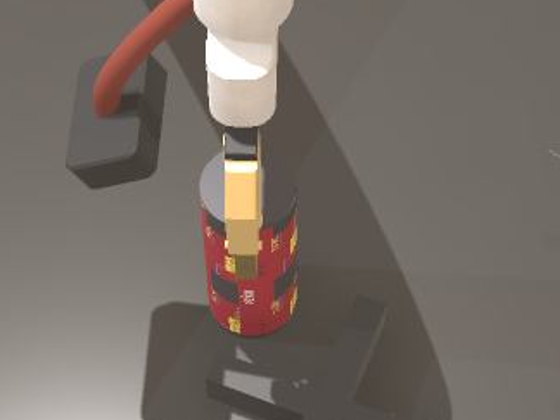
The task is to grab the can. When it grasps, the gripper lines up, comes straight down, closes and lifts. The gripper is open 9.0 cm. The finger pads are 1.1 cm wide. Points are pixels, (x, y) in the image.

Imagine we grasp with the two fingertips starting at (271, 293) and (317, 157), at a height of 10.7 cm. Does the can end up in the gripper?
No.
